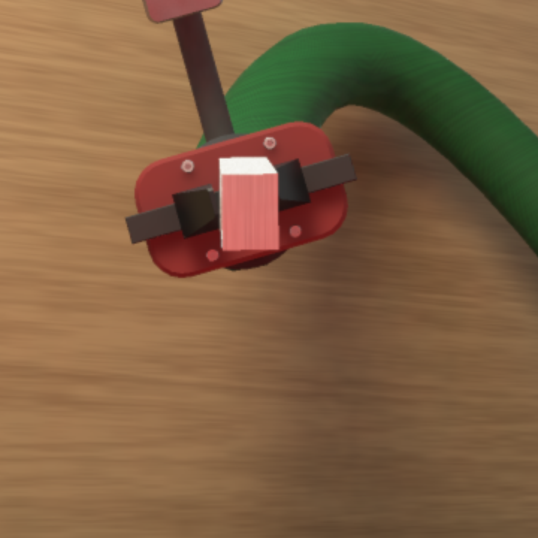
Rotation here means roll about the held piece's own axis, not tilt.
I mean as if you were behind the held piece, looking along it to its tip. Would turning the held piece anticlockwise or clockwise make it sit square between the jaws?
Clockwise
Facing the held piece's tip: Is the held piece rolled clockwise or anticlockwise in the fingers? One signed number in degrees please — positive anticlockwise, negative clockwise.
-15
